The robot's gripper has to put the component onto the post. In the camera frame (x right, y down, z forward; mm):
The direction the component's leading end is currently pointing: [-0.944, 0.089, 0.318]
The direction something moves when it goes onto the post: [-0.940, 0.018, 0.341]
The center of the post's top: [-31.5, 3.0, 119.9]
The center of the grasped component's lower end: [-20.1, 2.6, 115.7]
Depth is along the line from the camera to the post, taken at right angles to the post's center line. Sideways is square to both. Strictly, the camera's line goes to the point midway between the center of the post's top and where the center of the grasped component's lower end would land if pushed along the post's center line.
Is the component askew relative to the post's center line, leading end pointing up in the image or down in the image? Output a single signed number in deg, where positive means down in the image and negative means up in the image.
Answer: 4.1
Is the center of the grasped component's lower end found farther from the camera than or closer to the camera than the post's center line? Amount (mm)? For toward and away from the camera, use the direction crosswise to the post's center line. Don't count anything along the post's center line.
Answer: 0.0 mm
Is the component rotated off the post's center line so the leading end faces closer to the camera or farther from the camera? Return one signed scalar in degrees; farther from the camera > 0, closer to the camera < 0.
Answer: -1.3
